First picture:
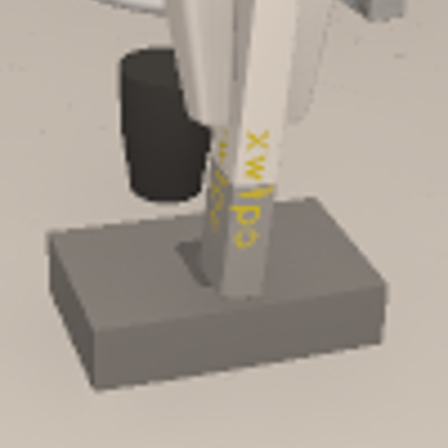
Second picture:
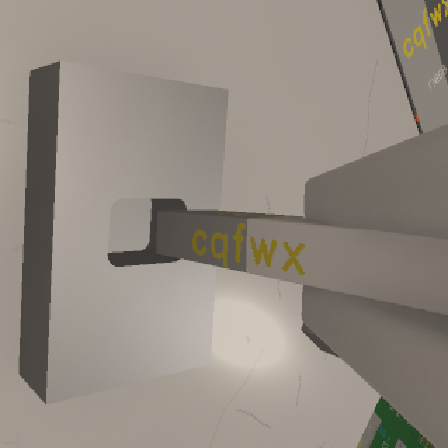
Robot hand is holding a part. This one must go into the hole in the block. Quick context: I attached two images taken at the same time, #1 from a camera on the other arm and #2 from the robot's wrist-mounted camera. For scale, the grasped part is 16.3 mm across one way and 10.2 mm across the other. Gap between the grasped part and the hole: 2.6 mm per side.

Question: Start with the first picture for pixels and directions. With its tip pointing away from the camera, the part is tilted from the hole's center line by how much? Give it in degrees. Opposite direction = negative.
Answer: -1
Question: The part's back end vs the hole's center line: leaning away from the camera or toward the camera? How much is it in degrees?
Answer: 1° away
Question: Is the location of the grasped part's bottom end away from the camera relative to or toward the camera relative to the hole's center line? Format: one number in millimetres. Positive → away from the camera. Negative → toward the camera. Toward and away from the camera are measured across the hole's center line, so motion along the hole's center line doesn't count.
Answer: -9.2
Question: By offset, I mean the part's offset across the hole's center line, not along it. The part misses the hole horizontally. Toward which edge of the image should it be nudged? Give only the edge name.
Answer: left
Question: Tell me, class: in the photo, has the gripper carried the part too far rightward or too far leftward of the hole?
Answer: It has carried it too far rightward.
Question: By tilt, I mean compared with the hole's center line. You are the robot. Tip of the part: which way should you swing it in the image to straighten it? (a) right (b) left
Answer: a
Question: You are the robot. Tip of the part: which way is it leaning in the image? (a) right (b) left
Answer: b
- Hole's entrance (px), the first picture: (216, 260)
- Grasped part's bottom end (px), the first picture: (229, 280)
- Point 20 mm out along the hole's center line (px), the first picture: (219, 187)
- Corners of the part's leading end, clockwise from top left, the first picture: (198, 264), (238, 261), (262, 295), (220, 299)
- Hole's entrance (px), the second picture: (149, 231)
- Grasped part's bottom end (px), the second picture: (183, 230)
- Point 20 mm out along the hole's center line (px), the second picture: (205, 246)
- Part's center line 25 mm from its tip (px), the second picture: (260, 241)
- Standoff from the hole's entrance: 0.5 mm
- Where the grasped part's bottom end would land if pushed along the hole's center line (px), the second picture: (182, 230)
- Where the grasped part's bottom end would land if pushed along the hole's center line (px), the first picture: (229, 281)
